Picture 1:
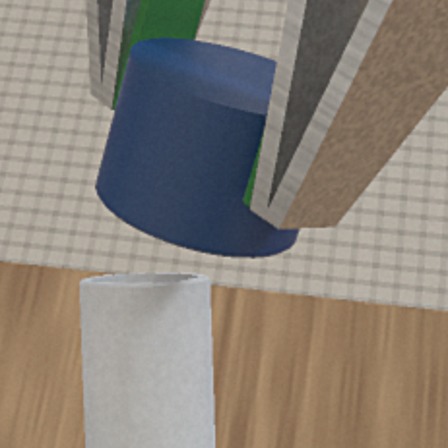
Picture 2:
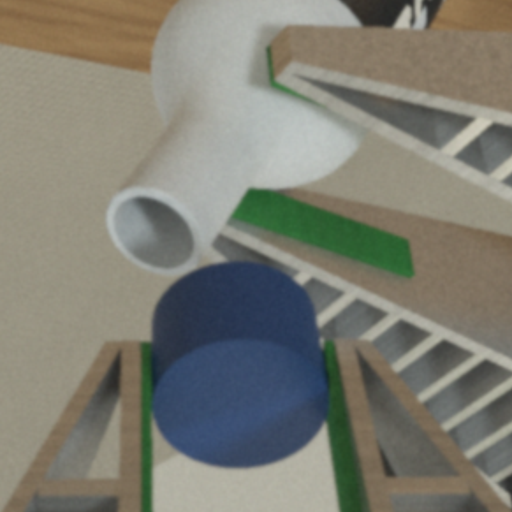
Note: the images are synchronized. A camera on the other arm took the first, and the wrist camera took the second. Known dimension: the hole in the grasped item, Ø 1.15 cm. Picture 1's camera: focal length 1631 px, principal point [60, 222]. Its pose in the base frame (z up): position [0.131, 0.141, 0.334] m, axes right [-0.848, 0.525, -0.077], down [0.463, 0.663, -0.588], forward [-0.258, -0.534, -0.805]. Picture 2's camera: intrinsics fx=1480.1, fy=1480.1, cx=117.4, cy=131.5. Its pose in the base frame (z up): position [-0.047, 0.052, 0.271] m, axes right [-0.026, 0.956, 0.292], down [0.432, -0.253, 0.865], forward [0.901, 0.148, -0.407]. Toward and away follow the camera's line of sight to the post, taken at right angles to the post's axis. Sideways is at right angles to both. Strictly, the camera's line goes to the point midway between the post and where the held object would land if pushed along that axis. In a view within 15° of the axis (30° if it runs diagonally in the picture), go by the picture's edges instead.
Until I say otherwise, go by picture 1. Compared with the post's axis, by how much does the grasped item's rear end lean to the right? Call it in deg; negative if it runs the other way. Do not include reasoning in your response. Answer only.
17
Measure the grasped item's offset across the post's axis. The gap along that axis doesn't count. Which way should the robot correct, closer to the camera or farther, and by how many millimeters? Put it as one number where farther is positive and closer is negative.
+10.8 mm
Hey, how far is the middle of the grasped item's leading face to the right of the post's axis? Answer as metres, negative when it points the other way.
0.0042
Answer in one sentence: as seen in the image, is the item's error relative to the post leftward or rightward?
Its error is rightward.
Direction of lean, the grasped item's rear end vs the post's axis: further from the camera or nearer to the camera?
nearer
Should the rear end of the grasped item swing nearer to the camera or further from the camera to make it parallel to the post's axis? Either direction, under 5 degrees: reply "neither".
further
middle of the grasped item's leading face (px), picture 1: [195, 212]
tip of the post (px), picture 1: [144, 278]
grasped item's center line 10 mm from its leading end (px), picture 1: [230, 92]
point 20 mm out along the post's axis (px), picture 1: [135, 38]
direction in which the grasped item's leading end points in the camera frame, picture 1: [-0.23, 0.90, 0.38]
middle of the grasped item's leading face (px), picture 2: [233, 323]
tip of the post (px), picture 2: [153, 233]
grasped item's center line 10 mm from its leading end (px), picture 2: [239, 396]
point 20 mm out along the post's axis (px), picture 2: [62, 360]
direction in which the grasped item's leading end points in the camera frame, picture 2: [0.01, -0.55, 0.83]
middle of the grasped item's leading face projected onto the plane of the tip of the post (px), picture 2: [255, 287]
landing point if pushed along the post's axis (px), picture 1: [197, 288]
